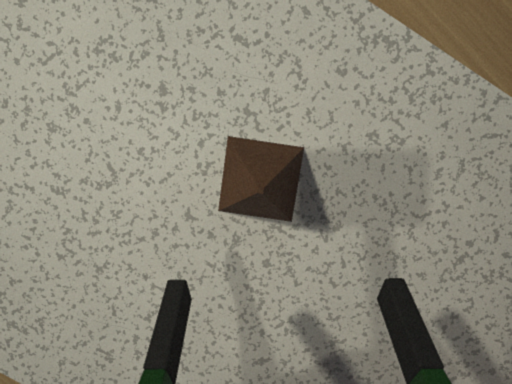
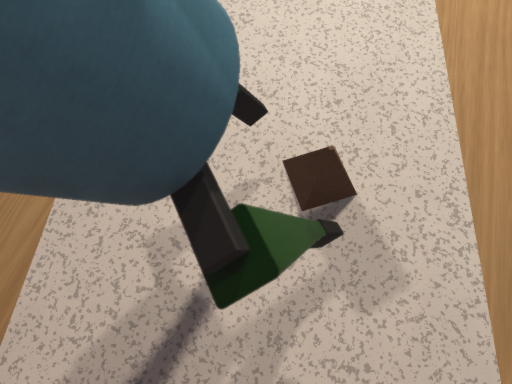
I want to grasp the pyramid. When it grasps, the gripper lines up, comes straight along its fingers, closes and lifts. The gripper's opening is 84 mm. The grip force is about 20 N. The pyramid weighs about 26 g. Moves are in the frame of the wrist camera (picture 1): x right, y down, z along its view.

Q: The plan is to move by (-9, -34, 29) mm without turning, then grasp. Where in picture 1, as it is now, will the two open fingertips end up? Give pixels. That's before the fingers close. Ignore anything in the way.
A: (185, 209) and (340, 207)

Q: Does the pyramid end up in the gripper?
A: No

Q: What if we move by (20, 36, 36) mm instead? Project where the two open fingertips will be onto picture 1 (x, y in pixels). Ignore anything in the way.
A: (239, 331) and (388, 331)

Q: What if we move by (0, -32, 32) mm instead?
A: (202, 211) and (355, 210)

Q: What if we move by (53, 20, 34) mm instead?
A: (298, 305) and (450, 304)

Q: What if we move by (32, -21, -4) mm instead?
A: (263, 243) and (460, 241)

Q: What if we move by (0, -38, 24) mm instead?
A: (199, 202) and (360, 201)

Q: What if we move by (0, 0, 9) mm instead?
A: (194, 283) and (371, 282)

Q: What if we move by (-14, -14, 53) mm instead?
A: (185, 239) and (320, 238)
